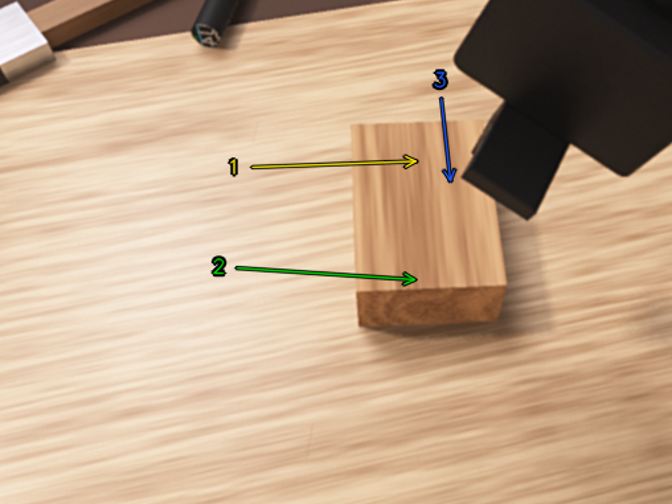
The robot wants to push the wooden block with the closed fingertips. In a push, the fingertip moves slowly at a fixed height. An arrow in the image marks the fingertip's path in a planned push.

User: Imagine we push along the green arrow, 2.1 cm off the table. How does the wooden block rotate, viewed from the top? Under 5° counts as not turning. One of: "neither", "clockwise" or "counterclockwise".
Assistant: counterclockwise
